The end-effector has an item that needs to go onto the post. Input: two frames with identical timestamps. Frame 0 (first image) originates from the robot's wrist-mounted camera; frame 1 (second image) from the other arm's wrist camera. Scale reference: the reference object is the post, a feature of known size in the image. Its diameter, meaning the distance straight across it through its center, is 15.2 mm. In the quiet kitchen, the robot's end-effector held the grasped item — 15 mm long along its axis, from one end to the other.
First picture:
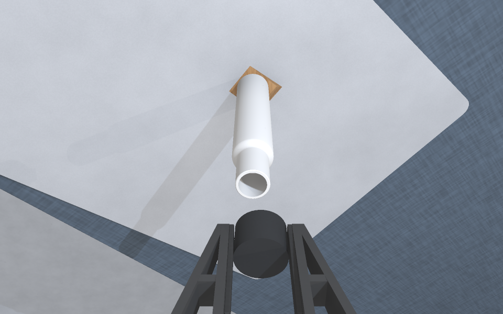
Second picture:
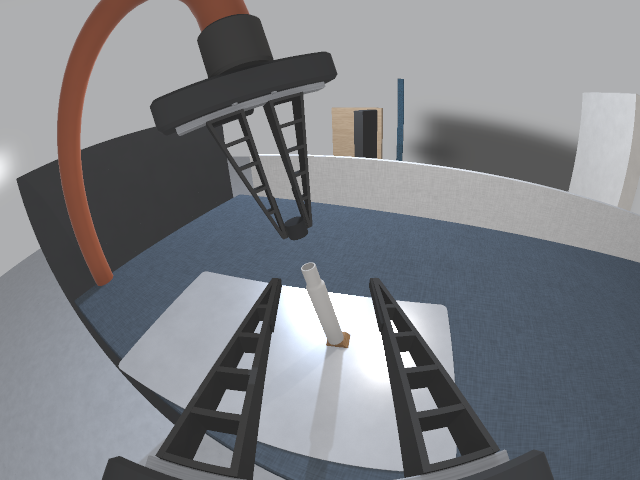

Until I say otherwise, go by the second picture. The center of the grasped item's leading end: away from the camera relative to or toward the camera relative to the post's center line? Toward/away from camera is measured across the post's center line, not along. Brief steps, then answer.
The second picture: leading end at [298, 235], post at [308, 266]
The first picture: leading end at [260, 229], post at [252, 184]
Let g be the gap along the axis, d the offset away from the second picture's camera, and s the offset to the right in the second picture
s ≈ 2.2 mm
In the second picture it looks 31.0 mm out along the axis: 0.87 g + 0.5 d = 31.0
In the first picture it looks 16.3 mm out along the axis: 0.56 g - 0.81 d + 0.19 s = 16.3
Solving: g = 33.6 mm, d = 3.6 mm
Answer: Away
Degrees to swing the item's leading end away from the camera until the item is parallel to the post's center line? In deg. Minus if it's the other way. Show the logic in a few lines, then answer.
If it were straight, the item would be seen about 67° from end-on
It's seen about 65° from end-on
Its tail end leans 67 - 65 = 2° toward the camera, so its leading end points away from the camera
Answer: -2
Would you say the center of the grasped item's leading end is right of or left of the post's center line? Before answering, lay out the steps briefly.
Leading end at [298, 235], post at [308, 266]
Gap along the axis ≈ 33.7 mm
Pushed straight on, it lands at [309, 264]
Its miss has a component of 2.2 px right
Scale that way ≈ 1.0 px/mm
Offset = 2.2 / 1.0 = 2.2 mm
Answer: Right
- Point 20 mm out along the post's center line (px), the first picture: [252, 213]
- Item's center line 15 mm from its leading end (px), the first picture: [260, 258]
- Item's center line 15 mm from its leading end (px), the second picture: [293, 221]
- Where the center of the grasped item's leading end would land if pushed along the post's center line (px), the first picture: [259, 179]
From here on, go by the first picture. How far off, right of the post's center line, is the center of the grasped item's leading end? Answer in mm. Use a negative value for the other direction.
3.0
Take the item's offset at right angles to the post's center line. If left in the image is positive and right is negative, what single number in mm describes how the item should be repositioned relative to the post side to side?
+3.0 mm
